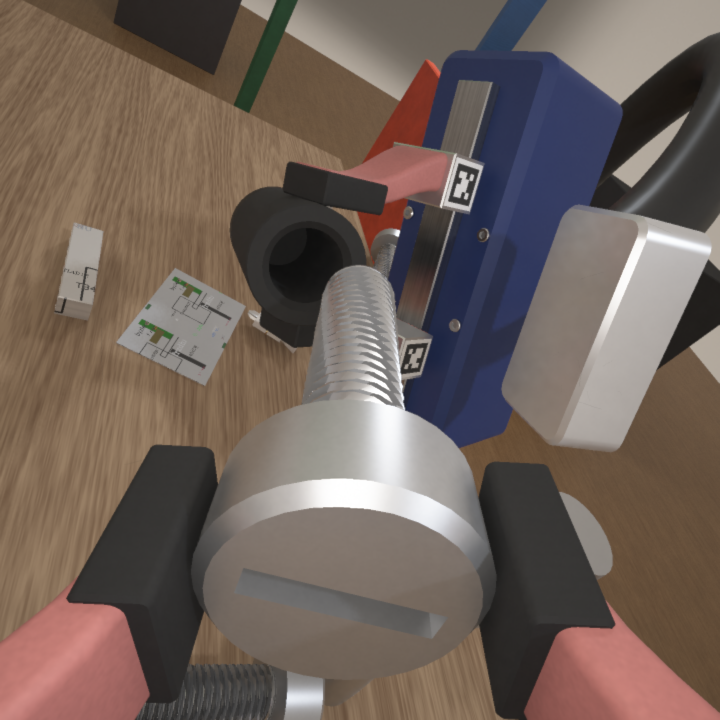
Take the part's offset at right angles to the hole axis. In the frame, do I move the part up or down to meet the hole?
up

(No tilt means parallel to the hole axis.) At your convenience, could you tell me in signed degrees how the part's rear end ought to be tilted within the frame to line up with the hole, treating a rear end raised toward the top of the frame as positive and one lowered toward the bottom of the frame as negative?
+8°

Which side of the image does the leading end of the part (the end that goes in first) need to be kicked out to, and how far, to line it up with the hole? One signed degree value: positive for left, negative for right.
18°

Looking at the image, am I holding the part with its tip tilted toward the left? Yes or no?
No

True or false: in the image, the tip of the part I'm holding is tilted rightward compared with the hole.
True

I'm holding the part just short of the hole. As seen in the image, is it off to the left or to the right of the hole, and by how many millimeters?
To the right, 13.1 mm
